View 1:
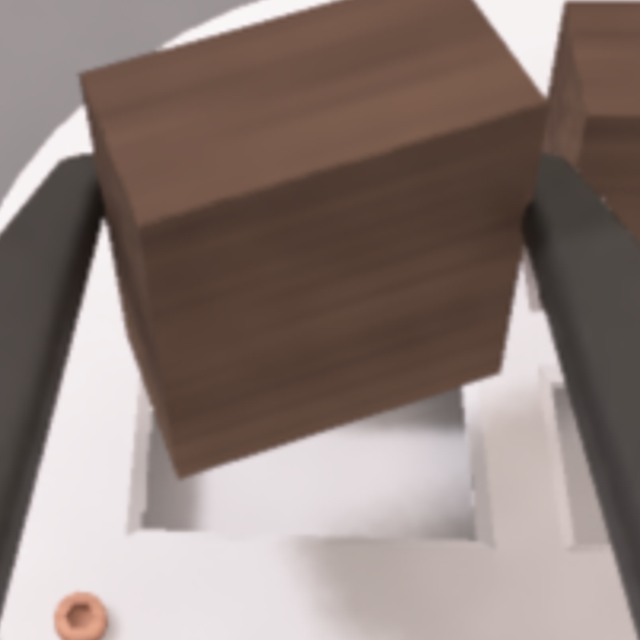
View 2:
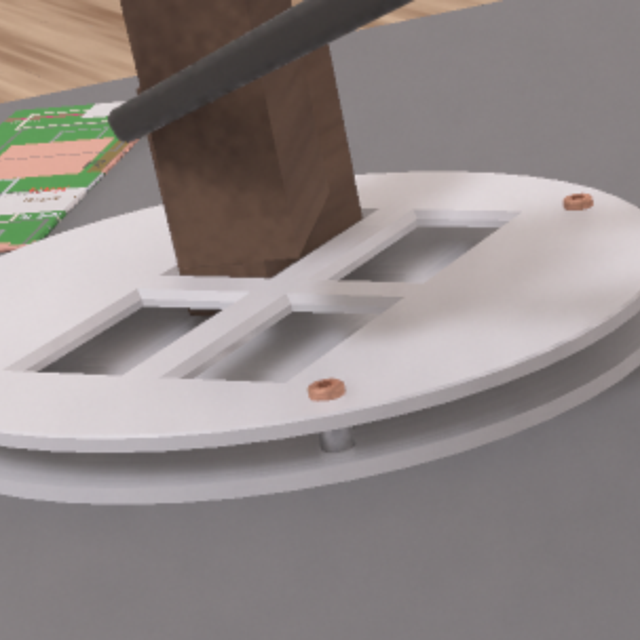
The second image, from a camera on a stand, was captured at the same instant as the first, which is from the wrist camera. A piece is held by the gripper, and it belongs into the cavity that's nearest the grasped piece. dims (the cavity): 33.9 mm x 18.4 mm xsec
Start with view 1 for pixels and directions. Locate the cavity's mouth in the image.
(306, 447)

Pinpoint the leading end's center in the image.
(308, 355)

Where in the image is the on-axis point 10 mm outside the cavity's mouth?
(305, 397)

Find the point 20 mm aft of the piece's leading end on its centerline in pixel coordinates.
(307, 229)

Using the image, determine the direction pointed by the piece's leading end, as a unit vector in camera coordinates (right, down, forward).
[0.10, 0.68, 0.72]

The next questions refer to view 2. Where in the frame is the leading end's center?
(259, 230)

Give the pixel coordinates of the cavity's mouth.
(285, 336)

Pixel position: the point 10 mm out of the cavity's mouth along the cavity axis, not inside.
(272, 272)

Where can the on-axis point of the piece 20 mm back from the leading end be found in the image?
(230, 96)

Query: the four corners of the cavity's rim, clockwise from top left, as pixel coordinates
(172, 374), (289, 296), (392, 299), (281, 379)

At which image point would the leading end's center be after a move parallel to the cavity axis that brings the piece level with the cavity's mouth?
(282, 335)

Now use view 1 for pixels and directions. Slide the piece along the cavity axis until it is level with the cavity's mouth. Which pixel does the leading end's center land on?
(309, 440)

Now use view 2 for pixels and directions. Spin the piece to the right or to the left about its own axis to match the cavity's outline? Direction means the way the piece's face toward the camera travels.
left

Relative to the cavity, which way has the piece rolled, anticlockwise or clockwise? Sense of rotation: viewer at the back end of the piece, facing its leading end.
anticlockwise

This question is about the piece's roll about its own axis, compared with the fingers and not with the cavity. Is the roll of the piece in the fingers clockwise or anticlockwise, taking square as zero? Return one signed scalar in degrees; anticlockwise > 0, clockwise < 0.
21

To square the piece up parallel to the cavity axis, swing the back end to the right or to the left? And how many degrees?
0 degrees

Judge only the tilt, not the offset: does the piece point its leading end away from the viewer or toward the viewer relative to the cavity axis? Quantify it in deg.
0 degrees

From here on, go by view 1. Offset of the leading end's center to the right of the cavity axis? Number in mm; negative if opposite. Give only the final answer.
0
